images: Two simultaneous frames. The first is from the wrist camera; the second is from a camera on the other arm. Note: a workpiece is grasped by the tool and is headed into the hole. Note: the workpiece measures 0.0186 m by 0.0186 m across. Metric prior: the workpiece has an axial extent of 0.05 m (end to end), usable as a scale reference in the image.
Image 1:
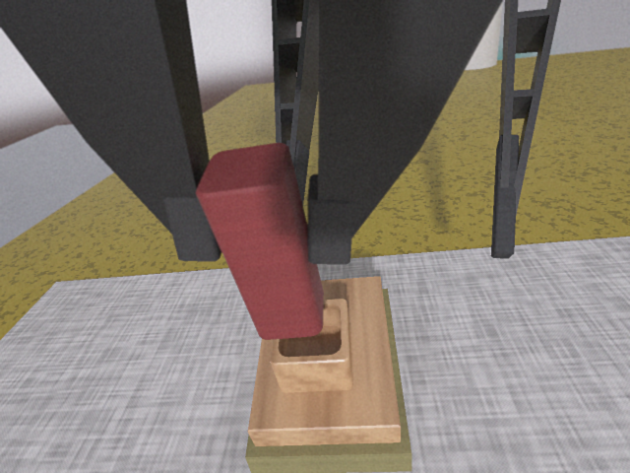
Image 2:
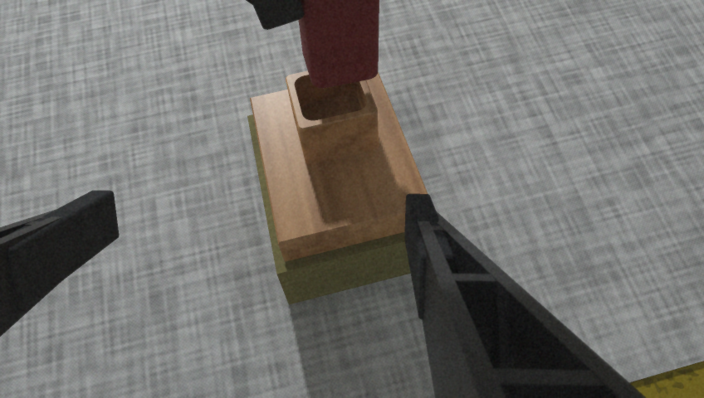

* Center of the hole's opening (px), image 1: [310, 328]
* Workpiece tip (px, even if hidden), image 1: [292, 312]
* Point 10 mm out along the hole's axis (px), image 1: [305, 308]
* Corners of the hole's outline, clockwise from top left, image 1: [282, 306], [340, 303], [341, 354], [277, 357]
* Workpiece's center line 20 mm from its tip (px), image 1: [276, 264]
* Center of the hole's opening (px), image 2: [329, 92]
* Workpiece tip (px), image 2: [339, 63]
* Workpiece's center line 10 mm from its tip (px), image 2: [338, 33]
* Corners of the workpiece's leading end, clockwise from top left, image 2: [303, 48], [362, 38], [378, 77], [315, 89]
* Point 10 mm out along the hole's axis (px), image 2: [326, 66]
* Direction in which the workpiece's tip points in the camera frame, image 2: [0.03, 0.57, 0.82]
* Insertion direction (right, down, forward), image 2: [0.07, 0.56, 0.82]
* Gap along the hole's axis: 9.4 mm
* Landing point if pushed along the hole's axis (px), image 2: [342, 87]
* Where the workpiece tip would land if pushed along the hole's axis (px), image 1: [297, 331]
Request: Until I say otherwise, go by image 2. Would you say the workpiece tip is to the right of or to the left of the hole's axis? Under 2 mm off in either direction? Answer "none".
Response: Right
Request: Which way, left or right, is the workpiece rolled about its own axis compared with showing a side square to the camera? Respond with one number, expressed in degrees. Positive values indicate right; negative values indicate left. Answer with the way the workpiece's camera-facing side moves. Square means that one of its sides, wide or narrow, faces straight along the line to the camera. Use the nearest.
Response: 11
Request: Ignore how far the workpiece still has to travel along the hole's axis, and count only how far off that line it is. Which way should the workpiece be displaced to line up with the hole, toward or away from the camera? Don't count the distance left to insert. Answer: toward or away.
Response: toward
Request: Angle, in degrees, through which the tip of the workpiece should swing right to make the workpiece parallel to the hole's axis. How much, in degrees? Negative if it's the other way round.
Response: 2
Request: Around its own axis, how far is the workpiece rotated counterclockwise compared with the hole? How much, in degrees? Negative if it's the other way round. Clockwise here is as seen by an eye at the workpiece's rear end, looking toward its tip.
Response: 0
